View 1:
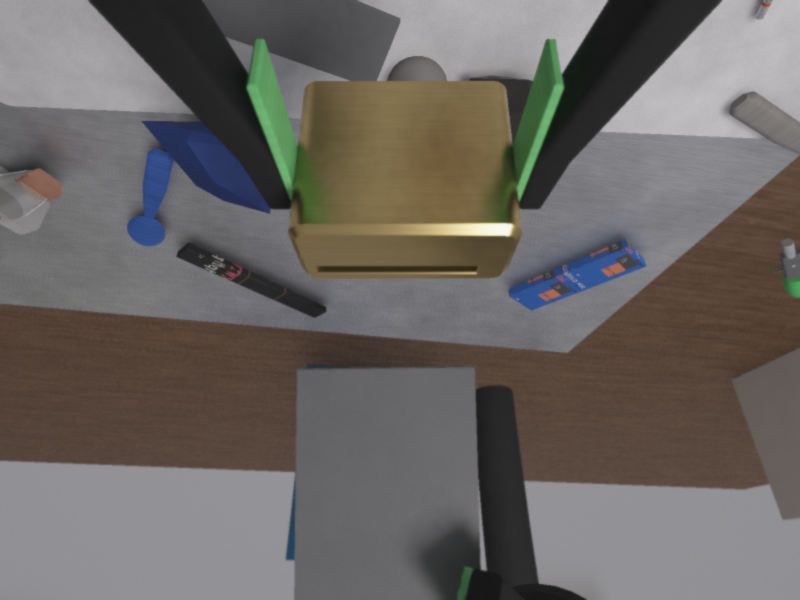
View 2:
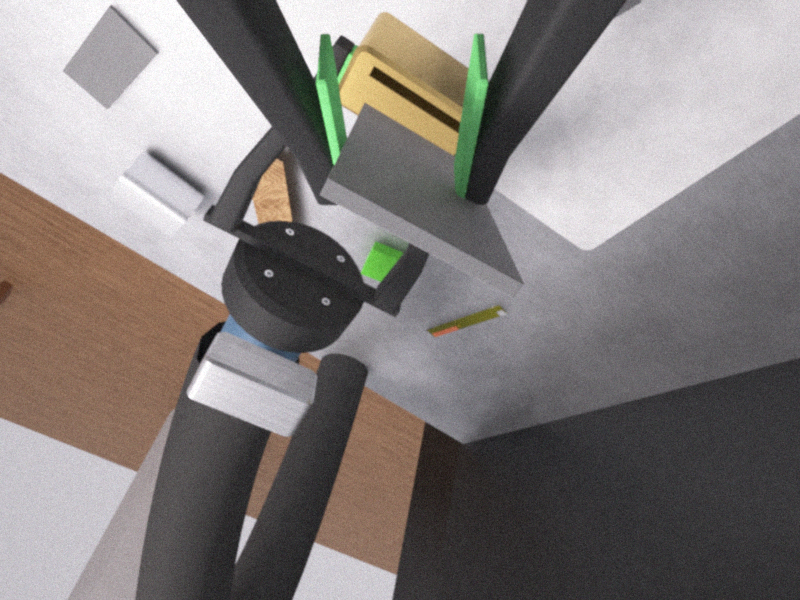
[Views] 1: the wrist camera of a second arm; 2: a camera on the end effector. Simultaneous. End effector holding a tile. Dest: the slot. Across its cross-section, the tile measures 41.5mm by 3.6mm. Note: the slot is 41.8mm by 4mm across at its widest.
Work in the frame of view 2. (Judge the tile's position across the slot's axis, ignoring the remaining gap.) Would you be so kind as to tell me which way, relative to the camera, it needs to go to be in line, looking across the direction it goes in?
Toward the camera
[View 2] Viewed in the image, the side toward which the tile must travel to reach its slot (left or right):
Left
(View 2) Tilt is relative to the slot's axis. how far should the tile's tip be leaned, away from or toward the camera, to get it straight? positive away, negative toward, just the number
-17°
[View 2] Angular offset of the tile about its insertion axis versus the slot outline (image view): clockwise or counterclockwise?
counterclockwise
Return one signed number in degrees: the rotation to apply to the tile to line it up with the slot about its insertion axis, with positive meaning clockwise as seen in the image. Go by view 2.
2
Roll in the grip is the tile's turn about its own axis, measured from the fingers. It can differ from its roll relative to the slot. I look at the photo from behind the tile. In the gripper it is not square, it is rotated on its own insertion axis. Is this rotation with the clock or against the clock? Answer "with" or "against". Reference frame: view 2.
with
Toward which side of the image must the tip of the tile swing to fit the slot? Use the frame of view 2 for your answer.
Right
